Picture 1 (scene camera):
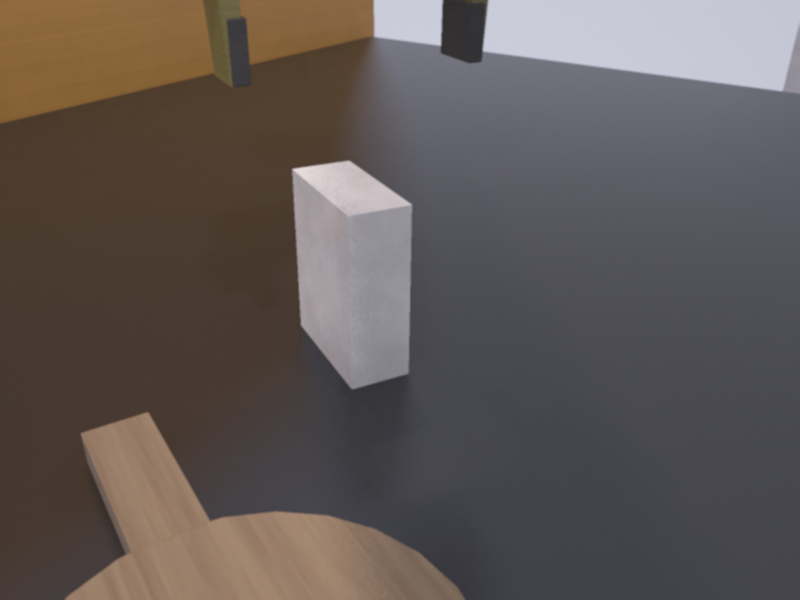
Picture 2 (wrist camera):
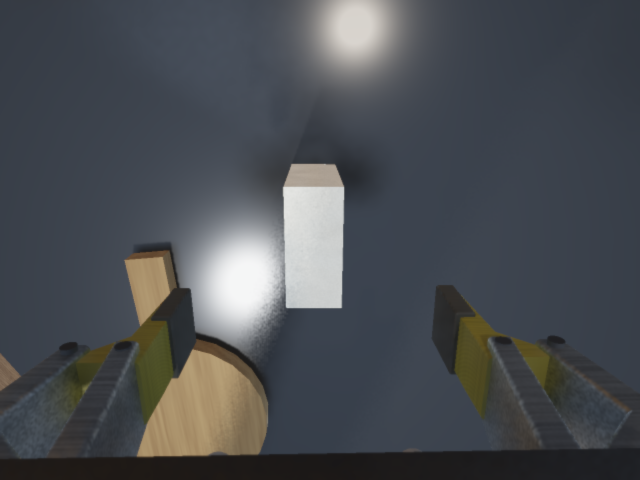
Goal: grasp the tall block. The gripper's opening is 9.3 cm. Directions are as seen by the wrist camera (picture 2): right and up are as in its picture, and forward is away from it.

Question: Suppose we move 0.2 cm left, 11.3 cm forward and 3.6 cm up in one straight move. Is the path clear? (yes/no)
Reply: yes

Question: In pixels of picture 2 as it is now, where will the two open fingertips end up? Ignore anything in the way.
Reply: [242, 230] and [383, 228]

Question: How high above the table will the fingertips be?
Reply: 1.8 cm
